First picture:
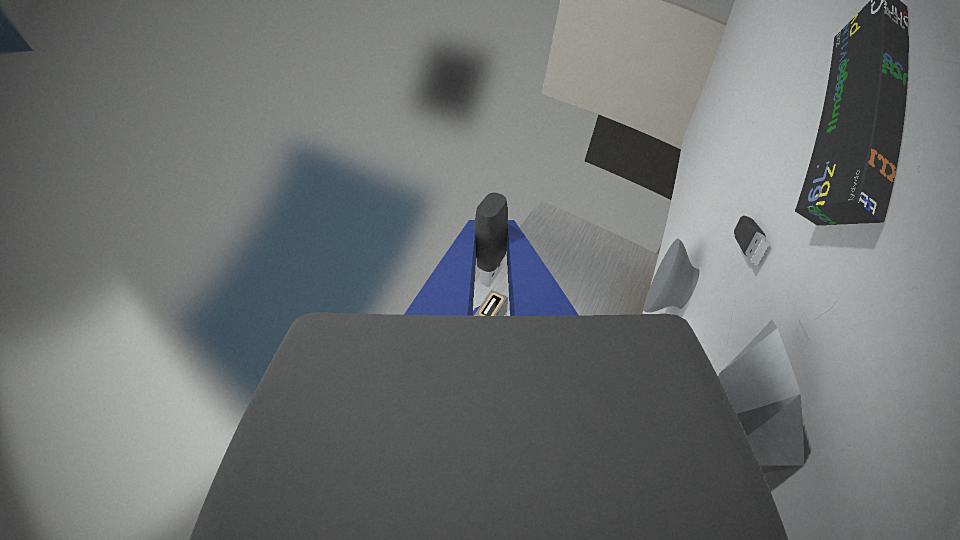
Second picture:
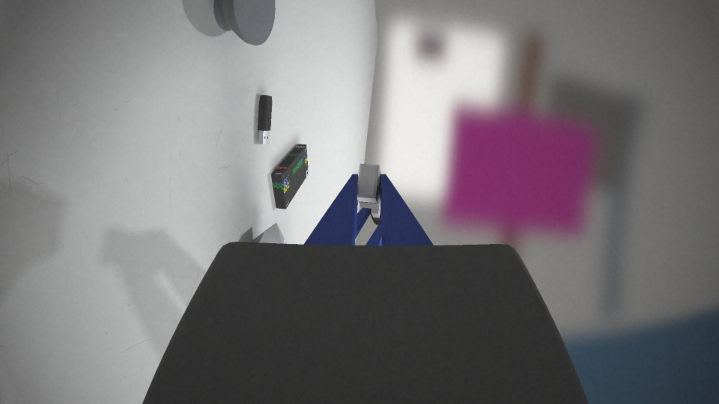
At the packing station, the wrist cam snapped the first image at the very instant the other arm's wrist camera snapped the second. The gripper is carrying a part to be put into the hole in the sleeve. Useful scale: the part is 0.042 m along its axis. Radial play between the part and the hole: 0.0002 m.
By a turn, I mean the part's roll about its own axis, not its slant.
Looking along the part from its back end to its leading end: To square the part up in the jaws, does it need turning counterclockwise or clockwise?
counterclockwise

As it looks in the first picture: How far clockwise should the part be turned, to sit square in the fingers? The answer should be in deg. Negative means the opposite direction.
-29

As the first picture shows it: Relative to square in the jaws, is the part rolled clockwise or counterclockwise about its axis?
clockwise
